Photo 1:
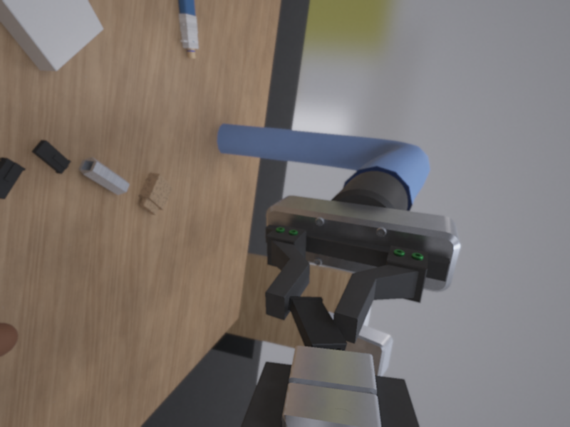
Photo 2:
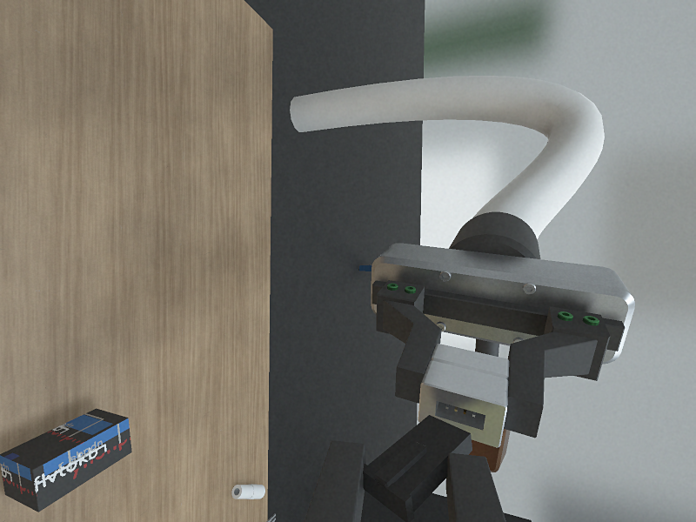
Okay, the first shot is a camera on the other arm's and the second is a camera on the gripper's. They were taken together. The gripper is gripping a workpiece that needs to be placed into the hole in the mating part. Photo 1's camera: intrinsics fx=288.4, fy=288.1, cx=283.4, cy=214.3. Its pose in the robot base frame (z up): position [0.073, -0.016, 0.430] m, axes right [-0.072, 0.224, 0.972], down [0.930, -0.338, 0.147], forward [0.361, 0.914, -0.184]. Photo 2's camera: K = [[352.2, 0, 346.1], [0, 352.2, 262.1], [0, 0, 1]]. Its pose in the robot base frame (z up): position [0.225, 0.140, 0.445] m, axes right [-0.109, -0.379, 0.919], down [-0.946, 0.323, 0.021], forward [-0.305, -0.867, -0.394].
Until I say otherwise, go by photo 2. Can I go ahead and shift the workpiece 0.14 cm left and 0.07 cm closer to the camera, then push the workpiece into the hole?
No. That move goes the wrong way. Tilt the workpiece's rear end 24° right, pivoting on its tip. Turn it 13° clockwise, as seen from its rear end. Move the workpiece 0.14 cm right and 0.07 cm closer to the camera. Then slide it straight in.

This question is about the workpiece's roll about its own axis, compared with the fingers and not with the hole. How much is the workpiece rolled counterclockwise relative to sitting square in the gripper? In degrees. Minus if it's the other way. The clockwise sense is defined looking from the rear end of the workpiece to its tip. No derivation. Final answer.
10
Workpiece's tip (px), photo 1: (328, 350)
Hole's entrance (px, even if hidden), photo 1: (332, 367)
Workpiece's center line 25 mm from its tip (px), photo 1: (305, 305)
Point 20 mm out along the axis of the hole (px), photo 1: (333, 323)
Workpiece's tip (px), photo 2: (450, 431)
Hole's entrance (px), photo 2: (459, 415)
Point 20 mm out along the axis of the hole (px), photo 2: (447, 473)
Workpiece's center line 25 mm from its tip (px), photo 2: (388, 488)
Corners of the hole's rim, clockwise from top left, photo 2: (436, 400), (485, 415), (483, 430), (434, 415)
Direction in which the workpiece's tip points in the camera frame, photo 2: [0.75, -0.23, 0.62]
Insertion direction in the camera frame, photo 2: [0.42, -0.32, 0.85]
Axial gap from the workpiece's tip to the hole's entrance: 0.62 cm
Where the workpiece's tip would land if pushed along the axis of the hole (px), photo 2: (454, 415)
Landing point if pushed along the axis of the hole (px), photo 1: (327, 365)
